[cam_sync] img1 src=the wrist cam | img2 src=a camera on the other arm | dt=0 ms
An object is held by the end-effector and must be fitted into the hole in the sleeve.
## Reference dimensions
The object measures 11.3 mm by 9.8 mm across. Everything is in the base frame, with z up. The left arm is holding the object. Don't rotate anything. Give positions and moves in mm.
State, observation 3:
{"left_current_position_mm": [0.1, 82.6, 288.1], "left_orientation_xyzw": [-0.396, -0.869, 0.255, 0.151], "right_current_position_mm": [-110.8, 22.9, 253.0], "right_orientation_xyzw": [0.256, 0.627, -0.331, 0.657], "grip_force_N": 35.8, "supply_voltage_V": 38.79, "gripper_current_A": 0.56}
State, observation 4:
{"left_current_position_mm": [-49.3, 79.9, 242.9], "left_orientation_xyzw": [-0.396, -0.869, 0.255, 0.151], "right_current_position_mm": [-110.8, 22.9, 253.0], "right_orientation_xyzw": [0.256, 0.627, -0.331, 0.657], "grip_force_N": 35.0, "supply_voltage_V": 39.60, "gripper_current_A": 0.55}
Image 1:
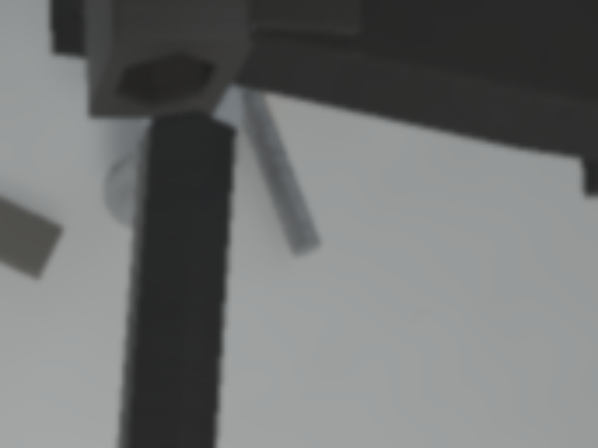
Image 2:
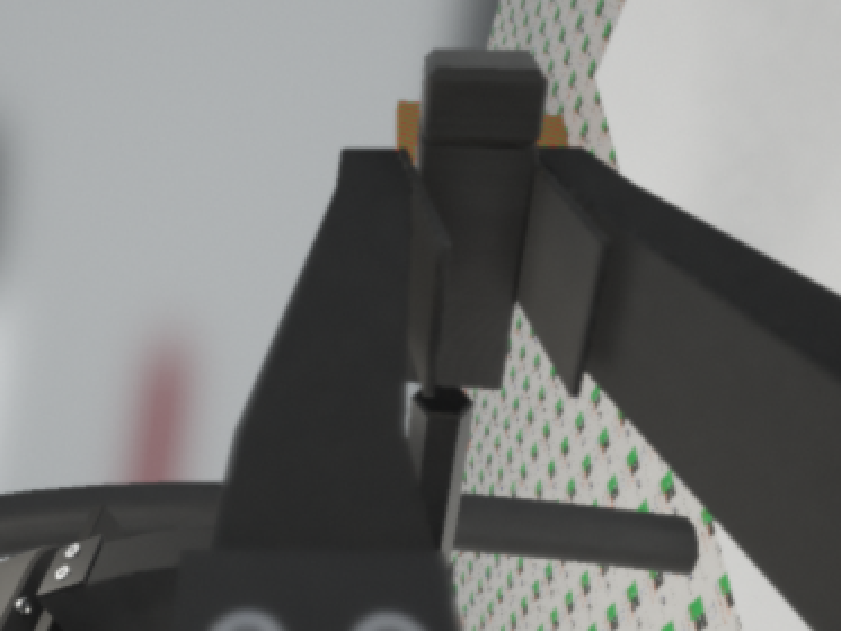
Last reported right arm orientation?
[0.256, 0.627, -0.331, 0.657]

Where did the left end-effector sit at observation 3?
[0.1, 82.6, 288.1]

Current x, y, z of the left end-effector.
[-49.3, 79.9, 242.9]
